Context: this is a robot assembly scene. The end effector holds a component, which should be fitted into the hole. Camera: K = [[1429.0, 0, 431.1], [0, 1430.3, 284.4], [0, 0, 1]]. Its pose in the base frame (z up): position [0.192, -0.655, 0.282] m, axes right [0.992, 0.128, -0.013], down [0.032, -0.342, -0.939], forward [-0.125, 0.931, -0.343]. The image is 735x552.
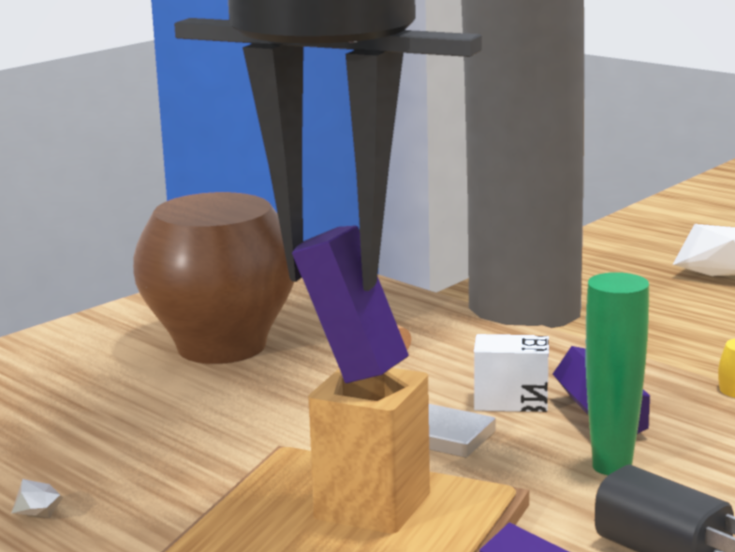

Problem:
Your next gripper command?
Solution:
Tilt the component's top 20° right and 9° toward the camera, pivoting on its lower end. Move the component 0.27 cm left and 0.08 cm away from the camera. Then guide it straight in.
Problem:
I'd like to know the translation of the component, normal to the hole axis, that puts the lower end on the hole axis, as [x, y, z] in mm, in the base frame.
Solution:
[-2.8, 0.3, 0.0]
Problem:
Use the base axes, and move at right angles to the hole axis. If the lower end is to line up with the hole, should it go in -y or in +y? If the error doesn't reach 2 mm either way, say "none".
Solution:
none
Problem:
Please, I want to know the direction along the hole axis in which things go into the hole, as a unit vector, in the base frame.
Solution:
[0.00, 0.00, -1.00]
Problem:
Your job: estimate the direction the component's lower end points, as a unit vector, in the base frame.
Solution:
[0.36, -0.08, -0.93]
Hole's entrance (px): (369, 385)
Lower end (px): (375, 368)
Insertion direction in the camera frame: [0.01, 0.94, 0.34]
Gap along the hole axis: 0.72 cm
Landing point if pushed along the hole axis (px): (376, 385)
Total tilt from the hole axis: 21°
